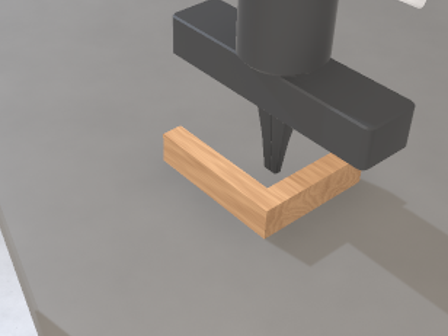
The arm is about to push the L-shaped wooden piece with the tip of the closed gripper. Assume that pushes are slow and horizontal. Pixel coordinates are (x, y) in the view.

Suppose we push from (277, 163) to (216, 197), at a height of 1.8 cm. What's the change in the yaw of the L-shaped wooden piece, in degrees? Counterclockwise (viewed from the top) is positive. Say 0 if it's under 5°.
0

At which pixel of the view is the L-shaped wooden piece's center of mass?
(259, 181)

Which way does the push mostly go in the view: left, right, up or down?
left
